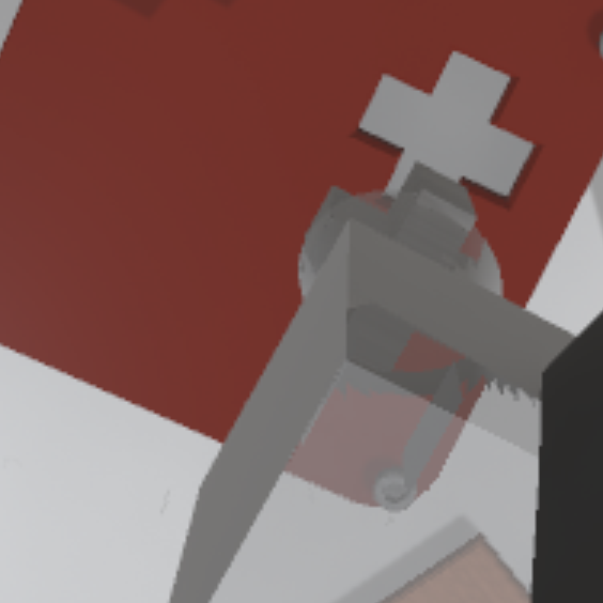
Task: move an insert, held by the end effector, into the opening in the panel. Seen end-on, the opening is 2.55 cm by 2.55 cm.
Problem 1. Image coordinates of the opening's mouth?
(446, 139)
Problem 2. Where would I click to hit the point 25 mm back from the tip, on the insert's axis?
(403, 306)
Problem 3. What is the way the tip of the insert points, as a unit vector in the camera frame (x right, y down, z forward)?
[-0.09, -0.11, 0.99]
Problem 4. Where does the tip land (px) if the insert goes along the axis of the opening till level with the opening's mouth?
(409, 183)
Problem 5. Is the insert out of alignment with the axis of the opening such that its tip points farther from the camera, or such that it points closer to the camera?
Farther
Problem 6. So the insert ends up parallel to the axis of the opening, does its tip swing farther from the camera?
No
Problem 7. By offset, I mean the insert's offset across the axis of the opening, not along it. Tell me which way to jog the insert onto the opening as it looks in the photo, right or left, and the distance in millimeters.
Right, 5 millimeters
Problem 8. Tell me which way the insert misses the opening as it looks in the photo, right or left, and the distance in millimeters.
Left, 5 millimeters
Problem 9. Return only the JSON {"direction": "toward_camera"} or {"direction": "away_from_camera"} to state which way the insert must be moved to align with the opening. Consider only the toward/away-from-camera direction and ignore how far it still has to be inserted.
{"direction": "toward_camera"}
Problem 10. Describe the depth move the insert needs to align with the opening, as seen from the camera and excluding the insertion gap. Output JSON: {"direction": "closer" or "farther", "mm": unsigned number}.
{"direction": "closer", "mm": 8}
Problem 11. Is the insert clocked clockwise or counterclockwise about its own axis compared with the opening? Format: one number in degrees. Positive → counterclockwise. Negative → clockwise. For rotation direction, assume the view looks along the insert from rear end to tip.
-3.6
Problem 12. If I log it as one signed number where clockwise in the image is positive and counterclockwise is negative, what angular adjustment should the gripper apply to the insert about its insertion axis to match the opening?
-3.6°
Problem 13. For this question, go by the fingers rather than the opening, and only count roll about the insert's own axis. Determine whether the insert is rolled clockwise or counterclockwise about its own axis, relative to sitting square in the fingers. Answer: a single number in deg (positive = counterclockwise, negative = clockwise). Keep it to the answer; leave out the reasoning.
12.8
